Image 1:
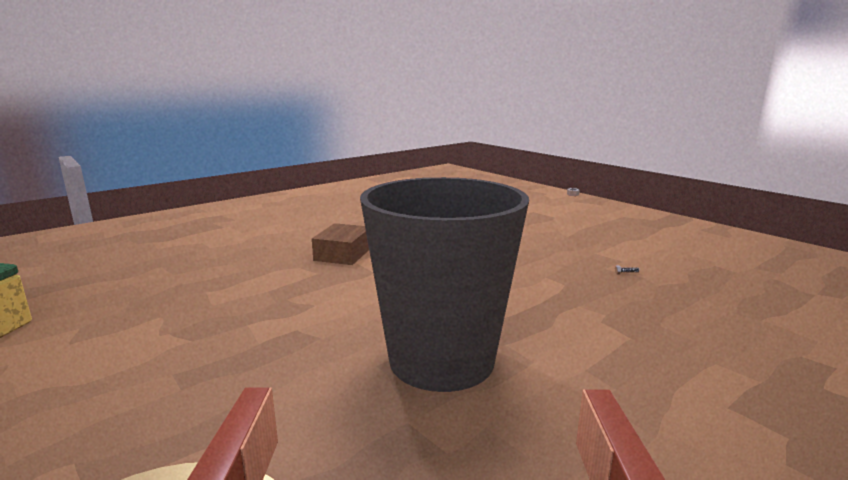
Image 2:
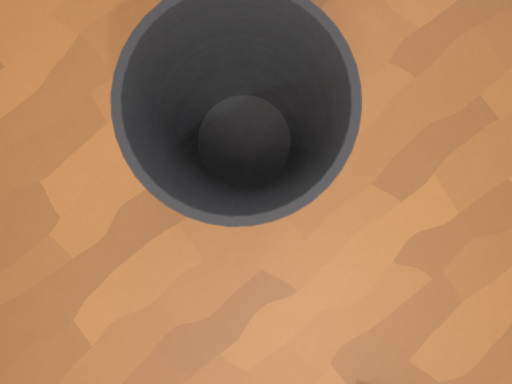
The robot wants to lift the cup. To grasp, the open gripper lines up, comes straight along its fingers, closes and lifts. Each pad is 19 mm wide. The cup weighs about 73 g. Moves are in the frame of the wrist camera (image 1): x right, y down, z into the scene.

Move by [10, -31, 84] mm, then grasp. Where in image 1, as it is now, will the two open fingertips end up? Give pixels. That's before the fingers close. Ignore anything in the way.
[351, 282] and [545, 283]

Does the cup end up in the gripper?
No

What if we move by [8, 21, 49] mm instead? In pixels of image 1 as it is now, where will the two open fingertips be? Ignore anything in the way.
[332, 426] and [561, 428]

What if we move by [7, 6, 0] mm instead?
[301, 437] and [605, 439]

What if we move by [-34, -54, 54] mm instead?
[227, 229] and [449, 230]

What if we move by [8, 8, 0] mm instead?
[304, 442] and [608, 444]
